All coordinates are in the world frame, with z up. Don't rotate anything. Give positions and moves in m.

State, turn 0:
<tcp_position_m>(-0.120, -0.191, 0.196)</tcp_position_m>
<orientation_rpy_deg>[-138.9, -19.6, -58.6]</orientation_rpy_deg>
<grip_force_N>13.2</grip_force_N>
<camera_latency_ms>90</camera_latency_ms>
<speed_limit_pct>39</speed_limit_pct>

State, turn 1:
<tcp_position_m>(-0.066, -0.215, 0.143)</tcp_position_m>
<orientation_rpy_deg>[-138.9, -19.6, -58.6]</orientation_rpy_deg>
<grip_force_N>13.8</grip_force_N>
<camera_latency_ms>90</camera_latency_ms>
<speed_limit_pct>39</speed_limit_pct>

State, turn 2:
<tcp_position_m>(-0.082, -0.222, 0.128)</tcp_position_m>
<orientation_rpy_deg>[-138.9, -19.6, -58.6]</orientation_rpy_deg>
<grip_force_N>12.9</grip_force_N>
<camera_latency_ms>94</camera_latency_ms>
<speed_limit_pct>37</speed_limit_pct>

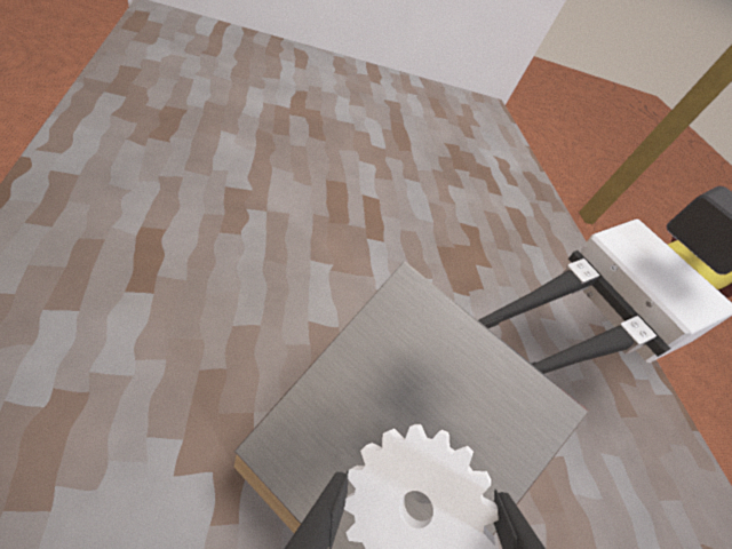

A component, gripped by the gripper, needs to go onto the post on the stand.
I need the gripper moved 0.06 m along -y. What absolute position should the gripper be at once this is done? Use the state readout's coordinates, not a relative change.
(-0.082, -0.282, 0.128)
